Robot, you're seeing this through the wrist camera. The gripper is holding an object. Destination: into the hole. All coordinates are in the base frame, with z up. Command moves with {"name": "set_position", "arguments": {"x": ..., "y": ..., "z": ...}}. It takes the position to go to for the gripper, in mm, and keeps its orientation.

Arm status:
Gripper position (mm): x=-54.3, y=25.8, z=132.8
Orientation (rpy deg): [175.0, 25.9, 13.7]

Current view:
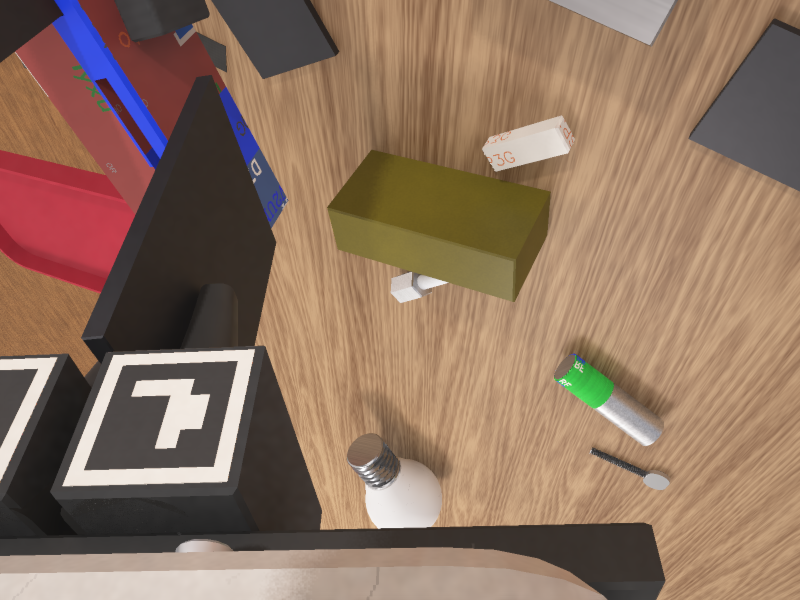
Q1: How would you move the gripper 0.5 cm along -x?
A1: {"name": "set_position", "arguments": {"x": -59.3, "y": 25.8, "z": 132.8}}
